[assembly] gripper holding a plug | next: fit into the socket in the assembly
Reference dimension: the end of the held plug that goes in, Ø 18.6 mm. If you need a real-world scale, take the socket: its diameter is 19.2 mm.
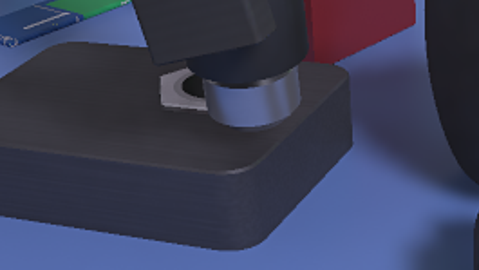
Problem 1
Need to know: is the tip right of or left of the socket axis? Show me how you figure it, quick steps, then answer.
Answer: Tip at [255, 114], socket at [225, 82]
Gap along the axis ≈ 3.5 mm
Pushed straight in, it lands at [256, 130]
Its miss has a component of 26.8 px right
Scale that way ≈ 4.84 px/mm
Offset = 26.8 / 4.84 = 5.5 mm
Final answer: right

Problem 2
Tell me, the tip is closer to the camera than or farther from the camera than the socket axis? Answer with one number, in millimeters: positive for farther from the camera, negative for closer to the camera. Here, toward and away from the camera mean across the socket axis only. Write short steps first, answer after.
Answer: Tip at [255, 114], socket at [225, 82]
Gap along the axis ≈ 3.5 mm
Pushed straight in, it lands at [256, 130]
Its miss has a component of 50.2 px closer to the camera
Scale that way ≈ 1.81 px/mm
Offset = 50.2 / 1.81 = 27.7 mm
Final answer: -27.7

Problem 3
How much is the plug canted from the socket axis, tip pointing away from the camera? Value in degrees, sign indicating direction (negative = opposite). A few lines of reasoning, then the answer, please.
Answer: Tip at [255, 114]
10 mm back along its center line: [249, 70]
If it were straight, that would be at [251, 67]
The difference has a component of 2.4 px closer to the camera
At about 1.81 px/mm, that's 2.4 / 1.81 = 1.3 mm
Its tail end leans asin(1.3 / 10) = 7° that way, so its tip points farther from the camera
Final answer: 7

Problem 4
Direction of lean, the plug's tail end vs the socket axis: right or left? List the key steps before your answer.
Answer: Tip at [255, 114]
10 mm back along its center line: [249, 70]
If it were straight, that would be at [251, 67]
The difference has a component of 2.6 px left
At about 5.14 px/mm, that's 2.6 / 5.14 = 0.5 mm
Its tail end leans asin(0.5 / 10) = 3° that way, so its tip points right
Final answer: left

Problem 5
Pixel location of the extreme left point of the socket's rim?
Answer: [181, 86]

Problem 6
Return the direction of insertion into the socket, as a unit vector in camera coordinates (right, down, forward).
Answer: [0.10, 0.93, 0.36]

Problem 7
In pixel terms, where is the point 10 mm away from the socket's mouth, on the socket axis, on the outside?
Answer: [221, 39]

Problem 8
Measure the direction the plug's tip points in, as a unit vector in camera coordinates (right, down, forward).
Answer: [0.15, 0.87, 0.47]
